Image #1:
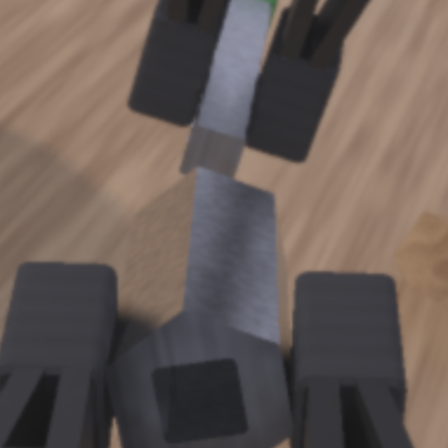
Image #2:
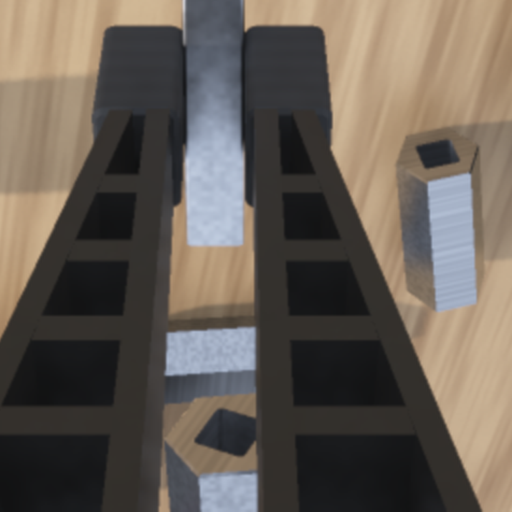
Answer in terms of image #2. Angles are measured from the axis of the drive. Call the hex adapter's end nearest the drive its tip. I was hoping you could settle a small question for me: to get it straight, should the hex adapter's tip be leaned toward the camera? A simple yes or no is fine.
Yes
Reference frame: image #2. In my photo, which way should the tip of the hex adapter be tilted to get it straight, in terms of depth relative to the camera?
Toward the camera
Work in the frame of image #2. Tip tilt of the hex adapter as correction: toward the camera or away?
As correction, the tip should be tilted 4° toward the camera.
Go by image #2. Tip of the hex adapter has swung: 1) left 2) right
1
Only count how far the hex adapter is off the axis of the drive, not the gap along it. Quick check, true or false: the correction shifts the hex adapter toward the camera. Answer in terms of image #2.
False
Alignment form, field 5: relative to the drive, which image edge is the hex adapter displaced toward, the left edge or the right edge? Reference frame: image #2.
Right edge
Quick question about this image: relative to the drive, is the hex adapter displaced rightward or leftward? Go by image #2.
It's displaced rightward.
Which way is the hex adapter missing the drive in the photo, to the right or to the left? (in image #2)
It's missing it to the right.
